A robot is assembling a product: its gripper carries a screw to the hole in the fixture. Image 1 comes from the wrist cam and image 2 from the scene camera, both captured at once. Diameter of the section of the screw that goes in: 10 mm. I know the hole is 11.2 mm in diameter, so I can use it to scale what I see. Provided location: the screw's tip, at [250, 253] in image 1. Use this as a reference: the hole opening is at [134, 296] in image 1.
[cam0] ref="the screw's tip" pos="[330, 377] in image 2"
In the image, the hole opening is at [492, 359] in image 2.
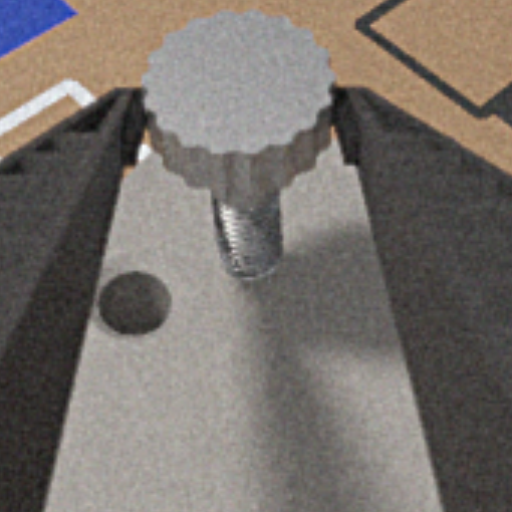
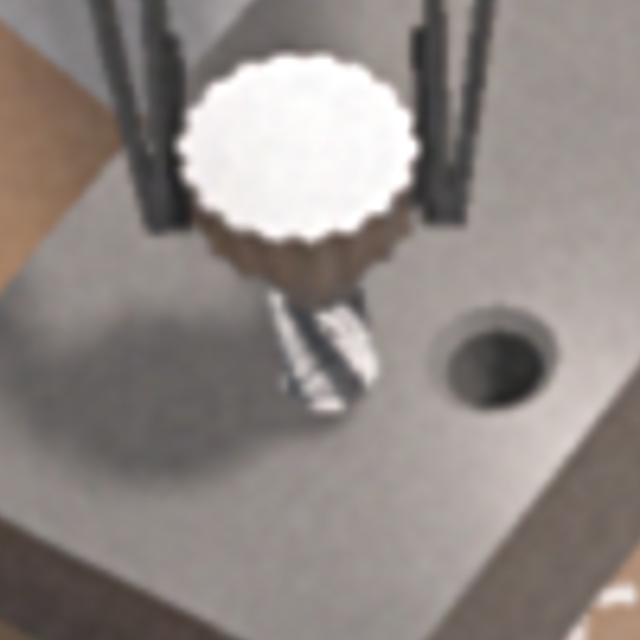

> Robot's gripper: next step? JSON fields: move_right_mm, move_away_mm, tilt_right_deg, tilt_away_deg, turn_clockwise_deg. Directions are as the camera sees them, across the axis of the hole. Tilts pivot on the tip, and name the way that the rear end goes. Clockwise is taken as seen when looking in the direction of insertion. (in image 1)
{"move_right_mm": -17.0, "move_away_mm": -5.2, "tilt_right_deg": 6, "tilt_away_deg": 0, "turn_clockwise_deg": 0}
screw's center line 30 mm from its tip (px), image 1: [241, 128]
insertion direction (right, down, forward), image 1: [-0.04, 0.66, 0.75]
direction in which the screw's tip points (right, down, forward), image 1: [0.07, 0.66, 0.75]
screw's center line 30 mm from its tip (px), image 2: [306, 206]
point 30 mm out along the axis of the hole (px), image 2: [447, 191]
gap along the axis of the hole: 5.2 mm
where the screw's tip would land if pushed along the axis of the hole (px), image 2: [338, 405]
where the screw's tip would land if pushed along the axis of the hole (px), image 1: [247, 272]
